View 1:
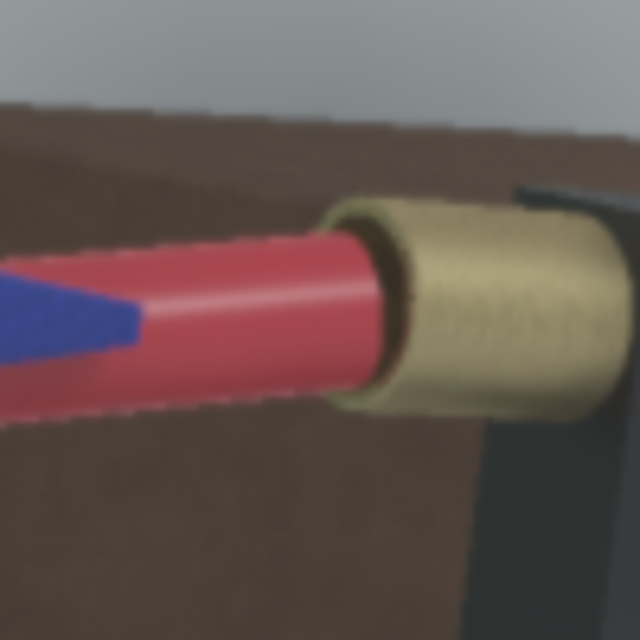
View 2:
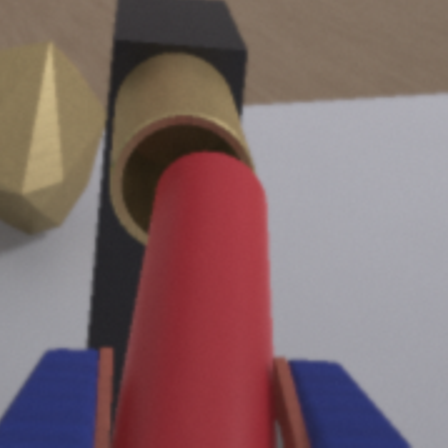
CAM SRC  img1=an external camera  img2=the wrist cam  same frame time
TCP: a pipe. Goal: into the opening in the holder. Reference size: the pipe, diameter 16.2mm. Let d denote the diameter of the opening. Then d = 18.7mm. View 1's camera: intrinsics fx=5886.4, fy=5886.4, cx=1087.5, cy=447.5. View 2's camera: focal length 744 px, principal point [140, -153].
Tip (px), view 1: [346, 310]
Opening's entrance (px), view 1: [354, 303]
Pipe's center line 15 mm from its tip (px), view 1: [213, 323]
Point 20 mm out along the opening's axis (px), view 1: [191, 292]
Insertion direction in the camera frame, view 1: [0.75, 0.04, 0.66]
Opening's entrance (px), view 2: [183, 185]
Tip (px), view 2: [211, 202]
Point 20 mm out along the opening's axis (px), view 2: [193, 266]
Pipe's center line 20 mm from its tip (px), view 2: [203, 311]
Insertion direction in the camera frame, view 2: [0.00, -0.05, 1.00]
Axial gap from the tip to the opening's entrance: 3.5 mm
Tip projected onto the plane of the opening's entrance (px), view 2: [208, 190]
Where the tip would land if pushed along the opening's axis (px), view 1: [375, 312]
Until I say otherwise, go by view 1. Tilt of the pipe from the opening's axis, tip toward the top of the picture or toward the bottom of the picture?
Up
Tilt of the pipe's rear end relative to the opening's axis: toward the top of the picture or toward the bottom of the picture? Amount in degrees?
8.2 deg down
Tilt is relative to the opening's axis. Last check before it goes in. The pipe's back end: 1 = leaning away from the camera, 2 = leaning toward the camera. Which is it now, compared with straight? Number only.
1
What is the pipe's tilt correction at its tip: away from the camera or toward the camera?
The tip needs 8.3° away from the camera.
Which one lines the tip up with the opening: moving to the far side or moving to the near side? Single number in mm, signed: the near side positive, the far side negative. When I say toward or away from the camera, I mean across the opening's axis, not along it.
-3.8
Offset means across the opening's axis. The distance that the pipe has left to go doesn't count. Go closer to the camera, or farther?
Farther.
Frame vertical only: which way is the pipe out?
Toward the bottom
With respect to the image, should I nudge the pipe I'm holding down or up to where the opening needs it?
up
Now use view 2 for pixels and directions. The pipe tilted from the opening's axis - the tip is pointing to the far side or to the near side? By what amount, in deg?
7.1 deg to the near side
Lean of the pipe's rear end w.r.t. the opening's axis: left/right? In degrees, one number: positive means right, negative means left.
-9.3
